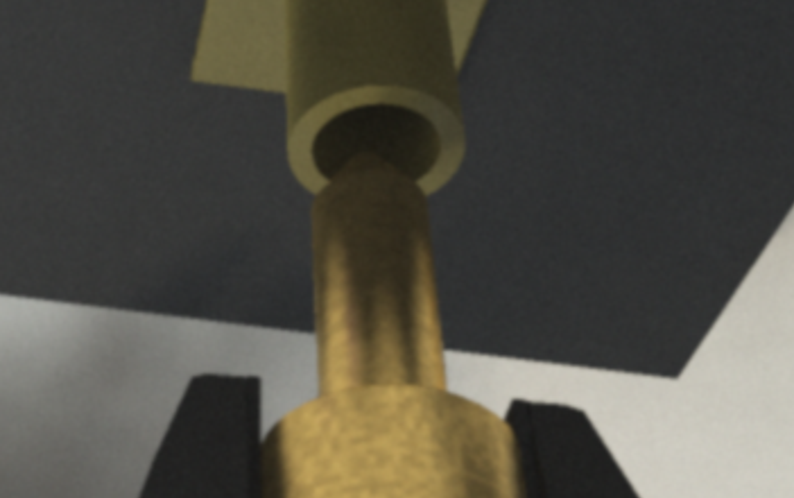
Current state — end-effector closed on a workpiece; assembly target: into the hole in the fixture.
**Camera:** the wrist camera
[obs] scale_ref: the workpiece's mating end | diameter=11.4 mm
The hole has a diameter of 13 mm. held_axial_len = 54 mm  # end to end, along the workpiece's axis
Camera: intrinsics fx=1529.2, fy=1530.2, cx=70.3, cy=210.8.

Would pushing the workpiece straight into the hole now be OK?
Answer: No. Move the workpiece 1.0 mm right and 1.3 mm towards the camera. Then guide it straight in.
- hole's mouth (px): [375, 149]
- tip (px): [366, 160]
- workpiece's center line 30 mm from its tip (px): [382, 400]
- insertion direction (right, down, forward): [0.08, -0.74, 0.67]
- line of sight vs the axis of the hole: 45°
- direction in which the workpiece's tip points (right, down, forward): [0.08, -0.74, 0.67]
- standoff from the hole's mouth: 0.1 mm
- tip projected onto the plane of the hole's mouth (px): [365, 159]
